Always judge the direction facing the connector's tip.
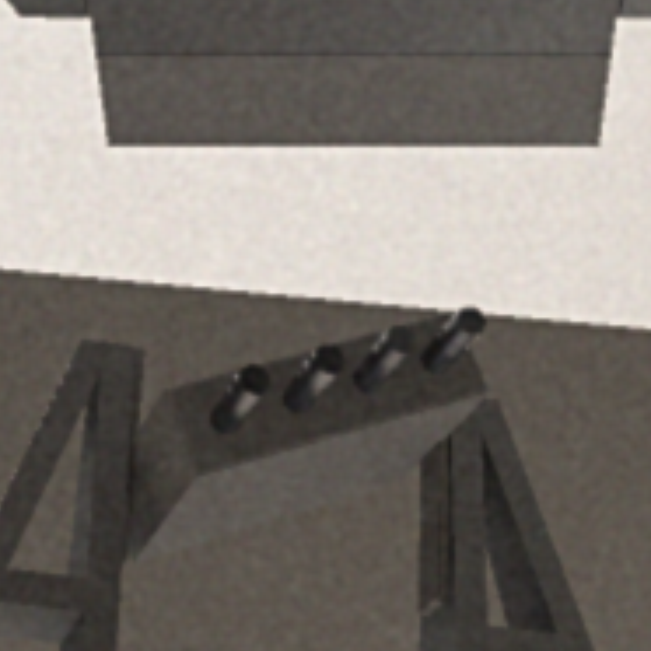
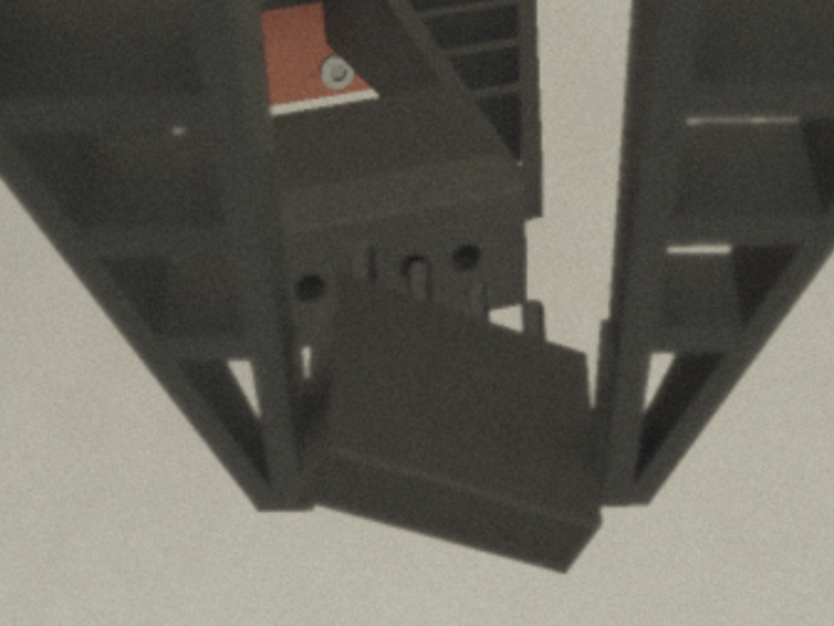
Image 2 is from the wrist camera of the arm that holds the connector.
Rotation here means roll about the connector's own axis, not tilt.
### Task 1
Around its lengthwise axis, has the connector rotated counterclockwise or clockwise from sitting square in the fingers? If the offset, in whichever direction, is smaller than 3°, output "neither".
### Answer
Counterclockwise
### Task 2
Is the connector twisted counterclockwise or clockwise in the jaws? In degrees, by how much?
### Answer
Counterclockwise, 24°
